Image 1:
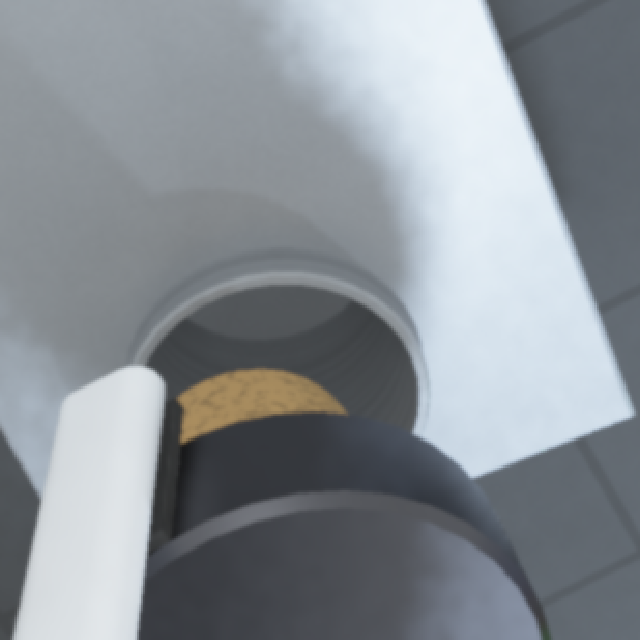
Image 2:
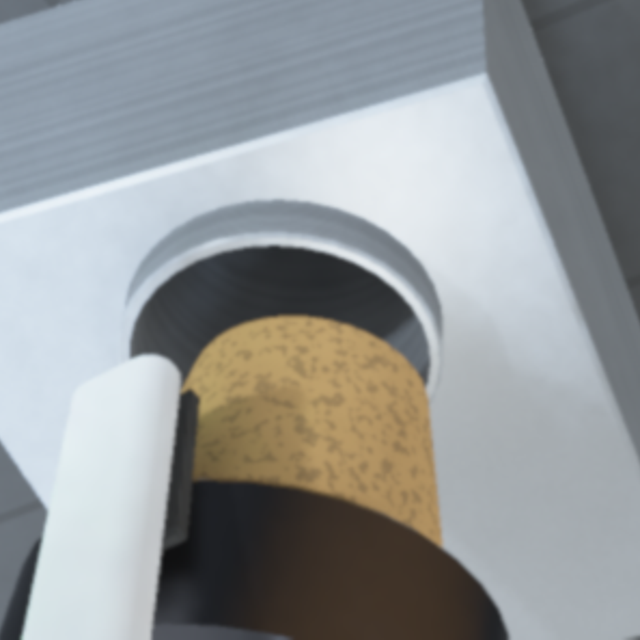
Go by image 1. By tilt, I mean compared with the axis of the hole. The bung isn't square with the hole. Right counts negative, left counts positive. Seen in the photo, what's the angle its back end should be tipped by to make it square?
6°
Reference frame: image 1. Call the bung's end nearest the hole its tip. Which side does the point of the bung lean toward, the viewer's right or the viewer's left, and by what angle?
The viewer's left, 6°
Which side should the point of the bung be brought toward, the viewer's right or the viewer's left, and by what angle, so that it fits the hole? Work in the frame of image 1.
The viewer's right, 6°
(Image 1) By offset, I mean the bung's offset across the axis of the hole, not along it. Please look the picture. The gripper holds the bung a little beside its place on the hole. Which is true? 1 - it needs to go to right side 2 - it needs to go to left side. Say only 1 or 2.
1
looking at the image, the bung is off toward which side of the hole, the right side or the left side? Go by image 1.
the left side
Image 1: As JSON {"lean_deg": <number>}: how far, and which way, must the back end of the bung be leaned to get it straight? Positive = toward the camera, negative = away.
{"lean_deg": -5}
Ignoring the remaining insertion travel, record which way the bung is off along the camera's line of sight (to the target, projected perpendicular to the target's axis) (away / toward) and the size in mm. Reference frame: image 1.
Away, 2.3 mm
